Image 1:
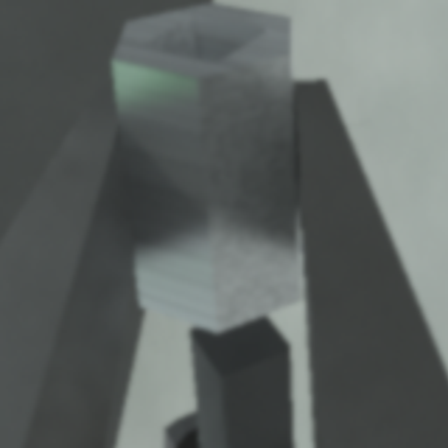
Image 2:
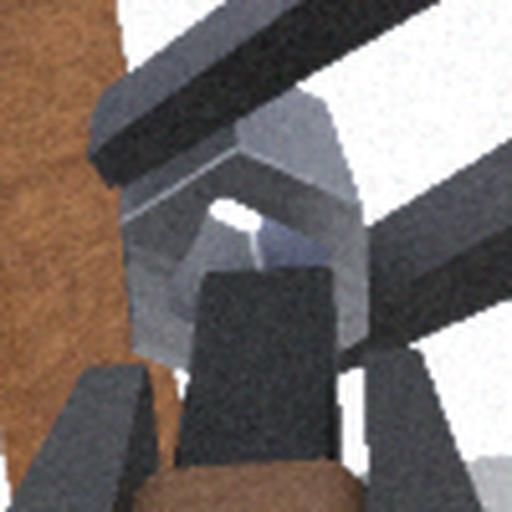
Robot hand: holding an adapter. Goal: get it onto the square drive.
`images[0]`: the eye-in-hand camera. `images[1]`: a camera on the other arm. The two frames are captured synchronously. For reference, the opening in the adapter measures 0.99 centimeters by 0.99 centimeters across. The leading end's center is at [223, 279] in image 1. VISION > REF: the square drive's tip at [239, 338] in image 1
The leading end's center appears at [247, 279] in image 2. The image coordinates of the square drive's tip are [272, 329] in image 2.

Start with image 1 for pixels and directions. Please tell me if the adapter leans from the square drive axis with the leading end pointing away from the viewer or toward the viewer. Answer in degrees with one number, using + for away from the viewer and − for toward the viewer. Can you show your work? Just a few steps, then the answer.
Leading end at [223, 279]
30 mm back along its center line: [206, 42]
If it were straight, that would be at [207, 55]
The difference has a component of 13.9 px away from the viewer
At about 4.54 px/mm, that's 13.9 / 4.54 = 3.1 mm
Its back end leans asin(3.1 / 30) = 6° that way, so its leading end points toward the viewer
So: -6
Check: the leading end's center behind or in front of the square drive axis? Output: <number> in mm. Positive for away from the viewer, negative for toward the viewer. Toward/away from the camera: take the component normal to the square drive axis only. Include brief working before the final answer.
Image 1: leading end at [223, 279], square drive at [239, 338]
Image 2: leading end at [247, 279], square drive at [272, 329]
Let g be the gap along the axis, d the offset away from image 1's camera, and s the offset to the right in image 1
s ≈ -1.4 mm
In image 1 it looks 6.9 mm out along the axis: 0.73 g + 0.68 d = 6.9
In image 2 it looks -2.1 mm across the axis (right is positive): -0.86 d + 0.52 s = -2.1
Solving: g = 8.0 mm, d = 1.6 mm
So: +1.6
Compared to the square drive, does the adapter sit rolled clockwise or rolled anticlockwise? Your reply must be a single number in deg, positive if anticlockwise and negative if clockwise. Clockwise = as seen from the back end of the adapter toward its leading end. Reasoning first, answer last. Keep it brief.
Across its leading end, its midline runs from [155, 258] to [295, 301]
Matched to the square drive, that would run from [189, 240] to [261, 322]
So it's rolled about 31° anticlockwise
So: +31
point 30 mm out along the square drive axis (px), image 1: [225, 127]
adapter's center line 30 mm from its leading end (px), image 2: [229, 165]
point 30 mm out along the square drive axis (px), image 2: [281, 187]
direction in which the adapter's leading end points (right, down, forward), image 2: [0.17, 0.37, -0.91]
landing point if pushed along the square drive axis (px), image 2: [243, 322]
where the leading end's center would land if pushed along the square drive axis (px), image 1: [227, 330]
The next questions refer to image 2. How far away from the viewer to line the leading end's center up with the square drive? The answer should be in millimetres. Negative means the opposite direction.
+0.4
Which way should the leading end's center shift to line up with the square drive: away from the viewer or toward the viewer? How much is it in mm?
away, 0.4 mm
